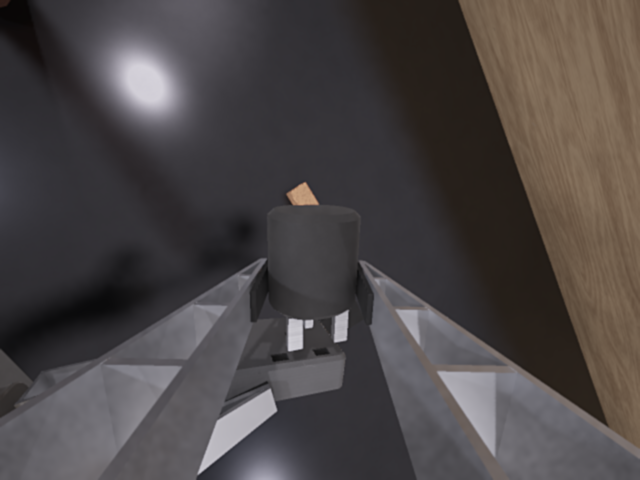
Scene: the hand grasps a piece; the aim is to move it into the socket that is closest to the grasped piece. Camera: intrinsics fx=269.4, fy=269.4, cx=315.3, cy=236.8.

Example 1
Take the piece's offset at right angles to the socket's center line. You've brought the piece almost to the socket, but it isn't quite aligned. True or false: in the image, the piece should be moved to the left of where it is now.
True

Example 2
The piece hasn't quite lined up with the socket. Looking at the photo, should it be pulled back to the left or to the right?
It should be pulled back to the left.

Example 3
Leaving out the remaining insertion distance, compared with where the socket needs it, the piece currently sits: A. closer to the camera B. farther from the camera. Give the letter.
A

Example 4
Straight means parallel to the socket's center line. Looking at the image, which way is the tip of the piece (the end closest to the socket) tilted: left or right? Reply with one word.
right

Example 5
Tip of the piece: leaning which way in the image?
Right

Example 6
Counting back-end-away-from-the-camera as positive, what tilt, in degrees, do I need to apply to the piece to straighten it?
4 degrees

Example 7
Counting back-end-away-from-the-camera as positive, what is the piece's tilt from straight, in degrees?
-4 degrees
